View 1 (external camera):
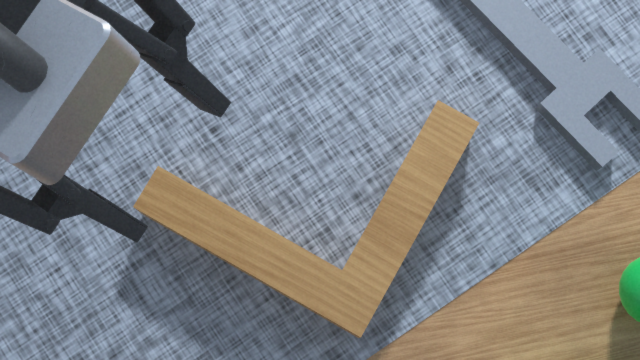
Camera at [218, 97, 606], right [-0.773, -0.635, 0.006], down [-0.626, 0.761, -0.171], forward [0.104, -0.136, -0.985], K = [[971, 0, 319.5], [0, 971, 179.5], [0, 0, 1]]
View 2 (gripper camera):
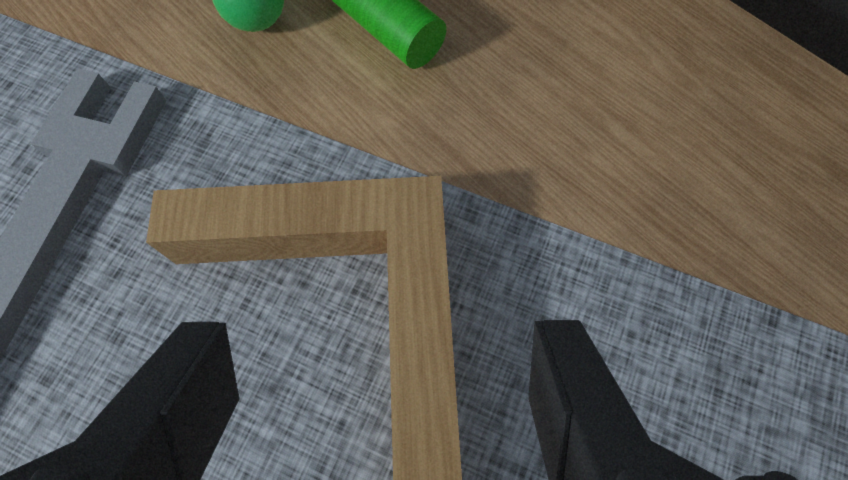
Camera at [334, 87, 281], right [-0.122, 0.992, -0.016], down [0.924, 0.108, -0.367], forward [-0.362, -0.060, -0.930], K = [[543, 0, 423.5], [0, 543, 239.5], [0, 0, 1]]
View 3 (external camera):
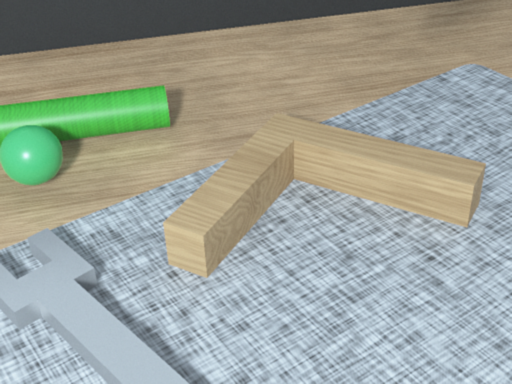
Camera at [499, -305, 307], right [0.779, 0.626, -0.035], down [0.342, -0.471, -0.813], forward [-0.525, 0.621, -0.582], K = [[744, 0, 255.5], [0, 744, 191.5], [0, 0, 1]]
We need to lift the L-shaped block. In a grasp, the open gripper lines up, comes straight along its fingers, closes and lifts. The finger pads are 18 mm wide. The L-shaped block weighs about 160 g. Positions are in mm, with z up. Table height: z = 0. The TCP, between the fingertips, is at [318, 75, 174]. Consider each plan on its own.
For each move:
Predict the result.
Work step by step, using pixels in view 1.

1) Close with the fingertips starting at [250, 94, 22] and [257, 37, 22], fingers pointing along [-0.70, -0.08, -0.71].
Open fingertips: [275, 309] and [327, 228]
Their height above the table: 22 mm
Way in: clear.
The fingers overlap it by 26 mm from their tips.
Width at the pads: 29 mm
Once gripped, the pads press on it head-on.
Weight: about 160 g
Center of mass: [324, 229]
The pads can hold that.
Answer: It's held firmly, and lifts cleanly.

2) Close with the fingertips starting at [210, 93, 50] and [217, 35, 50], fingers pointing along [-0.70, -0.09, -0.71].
Open fingertips: [330, 351] and [384, 264]
Their height above the table: 50 mm
Way in: clear.
Between the pads: nothing. They close 15 mm short of it.
Answer: The fingers miss it, and close on air.
